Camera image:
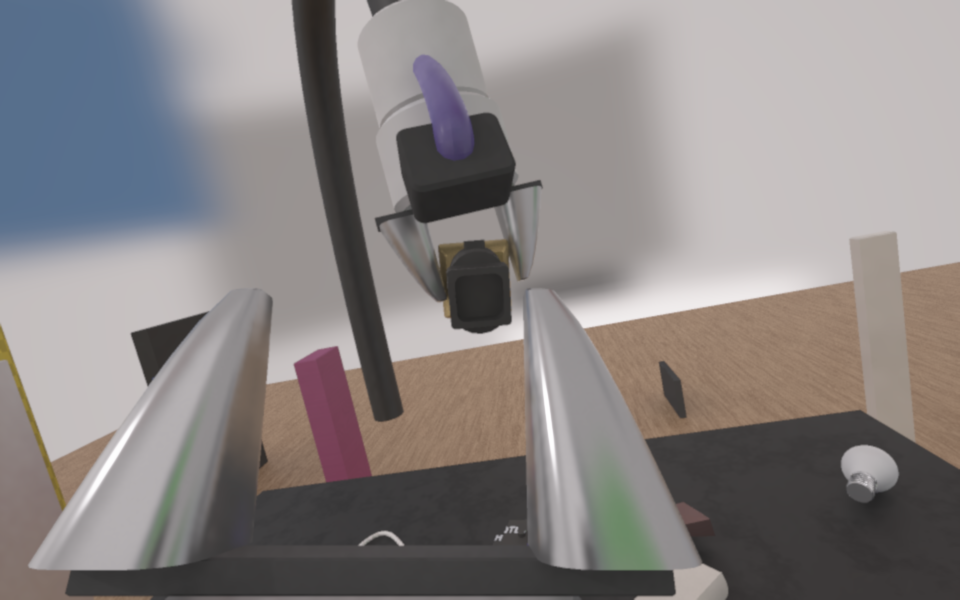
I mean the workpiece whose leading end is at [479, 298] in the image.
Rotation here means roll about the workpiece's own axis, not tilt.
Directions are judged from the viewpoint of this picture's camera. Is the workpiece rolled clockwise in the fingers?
Yes
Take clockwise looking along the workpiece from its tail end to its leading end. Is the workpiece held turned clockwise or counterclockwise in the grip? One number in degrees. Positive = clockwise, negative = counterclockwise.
-8
